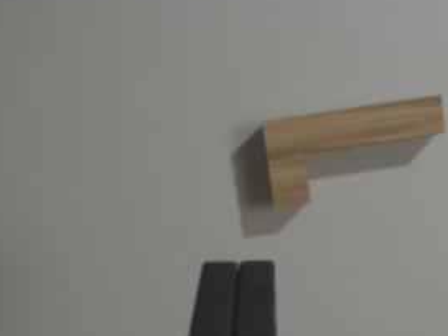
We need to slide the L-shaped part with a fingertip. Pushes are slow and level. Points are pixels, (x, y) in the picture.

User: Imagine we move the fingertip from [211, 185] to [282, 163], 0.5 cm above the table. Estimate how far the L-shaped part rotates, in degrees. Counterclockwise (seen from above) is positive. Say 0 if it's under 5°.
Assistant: 0
